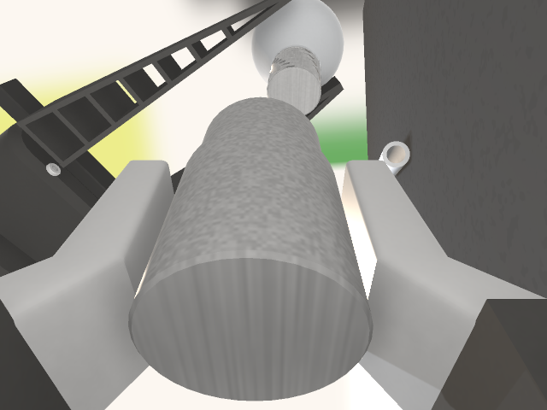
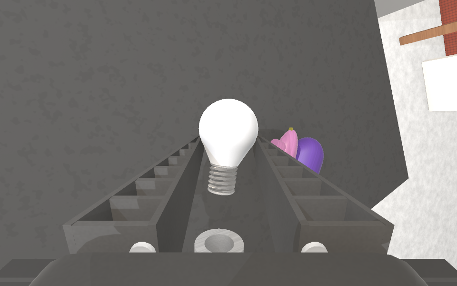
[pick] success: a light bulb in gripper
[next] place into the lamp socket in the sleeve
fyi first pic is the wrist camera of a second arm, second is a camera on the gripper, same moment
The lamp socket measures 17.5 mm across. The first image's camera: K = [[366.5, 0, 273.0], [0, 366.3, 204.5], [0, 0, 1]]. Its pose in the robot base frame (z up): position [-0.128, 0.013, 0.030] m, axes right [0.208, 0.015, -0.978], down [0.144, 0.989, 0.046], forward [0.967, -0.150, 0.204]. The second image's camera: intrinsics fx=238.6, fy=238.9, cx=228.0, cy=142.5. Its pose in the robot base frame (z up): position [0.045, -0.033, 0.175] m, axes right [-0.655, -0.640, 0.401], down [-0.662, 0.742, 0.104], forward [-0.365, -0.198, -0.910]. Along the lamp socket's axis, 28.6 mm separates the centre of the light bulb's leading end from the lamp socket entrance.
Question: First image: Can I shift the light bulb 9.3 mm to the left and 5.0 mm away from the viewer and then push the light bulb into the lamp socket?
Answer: No. Tilt the light bulb's rear end 5° to the left and 8° away from the viewer, pivoting on its leading end. Then make that move, and slide it straight in.
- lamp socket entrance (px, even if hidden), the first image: [261, 154]
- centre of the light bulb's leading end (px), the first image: [293, 94]
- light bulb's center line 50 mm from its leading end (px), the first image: [297, 35]
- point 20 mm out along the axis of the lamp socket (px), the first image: [263, 122]
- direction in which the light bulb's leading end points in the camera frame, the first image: [-0.07, 0.69, -0.72]
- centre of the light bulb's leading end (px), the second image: [220, 190]
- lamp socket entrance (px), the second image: [219, 243]
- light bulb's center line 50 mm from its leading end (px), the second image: [231, 107]
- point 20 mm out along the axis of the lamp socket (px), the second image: [220, 212]
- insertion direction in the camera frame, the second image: [-0.04, 0.97, 0.24]
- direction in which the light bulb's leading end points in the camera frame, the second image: [-0.12, 0.99, 0.11]
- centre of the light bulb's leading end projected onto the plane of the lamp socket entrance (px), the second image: [219, 232]
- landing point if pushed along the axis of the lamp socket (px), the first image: [299, 134]

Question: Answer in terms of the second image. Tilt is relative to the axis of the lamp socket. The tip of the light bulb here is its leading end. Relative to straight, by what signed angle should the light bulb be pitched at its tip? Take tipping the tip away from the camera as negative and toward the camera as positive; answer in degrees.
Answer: -8°

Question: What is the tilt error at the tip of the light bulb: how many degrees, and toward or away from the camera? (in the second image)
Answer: 8° toward the camera
